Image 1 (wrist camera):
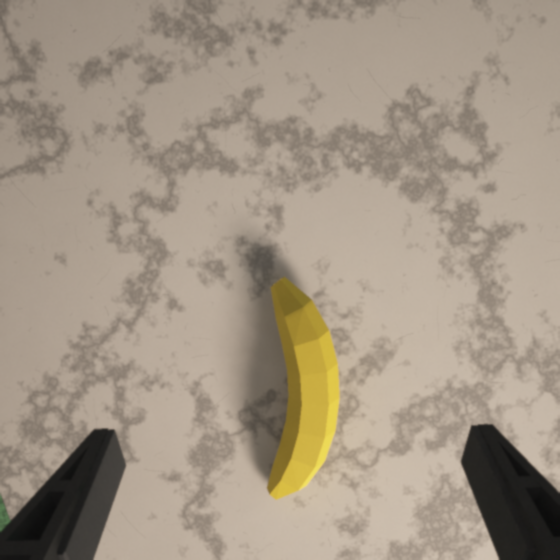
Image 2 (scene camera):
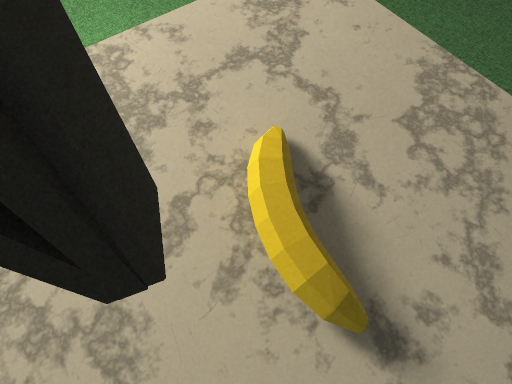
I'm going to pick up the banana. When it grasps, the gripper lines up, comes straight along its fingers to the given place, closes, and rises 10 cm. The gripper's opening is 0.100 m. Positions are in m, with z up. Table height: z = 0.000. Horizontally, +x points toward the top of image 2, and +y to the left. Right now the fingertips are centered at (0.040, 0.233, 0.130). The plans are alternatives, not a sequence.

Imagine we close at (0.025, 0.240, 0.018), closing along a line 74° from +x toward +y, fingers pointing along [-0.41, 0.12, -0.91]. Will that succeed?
No.

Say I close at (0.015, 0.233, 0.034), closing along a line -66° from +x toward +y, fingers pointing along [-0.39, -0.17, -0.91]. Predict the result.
The fingers miss it, and close on air.

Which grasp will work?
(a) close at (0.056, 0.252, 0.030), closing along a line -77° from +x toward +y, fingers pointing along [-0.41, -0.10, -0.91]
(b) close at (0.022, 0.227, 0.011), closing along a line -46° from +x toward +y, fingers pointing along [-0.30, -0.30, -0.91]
(b)

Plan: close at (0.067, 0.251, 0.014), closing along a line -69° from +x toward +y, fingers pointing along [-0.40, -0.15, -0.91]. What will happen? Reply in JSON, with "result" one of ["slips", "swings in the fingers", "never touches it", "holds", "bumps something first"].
{"result": "holds"}

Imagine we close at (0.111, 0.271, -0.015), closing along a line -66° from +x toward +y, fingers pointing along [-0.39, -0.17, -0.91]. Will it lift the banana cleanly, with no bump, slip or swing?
No.

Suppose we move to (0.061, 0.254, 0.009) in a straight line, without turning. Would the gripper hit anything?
No

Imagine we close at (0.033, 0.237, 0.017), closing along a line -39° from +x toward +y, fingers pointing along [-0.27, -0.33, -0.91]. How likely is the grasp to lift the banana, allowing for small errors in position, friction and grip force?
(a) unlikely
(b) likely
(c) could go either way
c

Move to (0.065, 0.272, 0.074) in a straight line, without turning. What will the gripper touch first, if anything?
Nothing
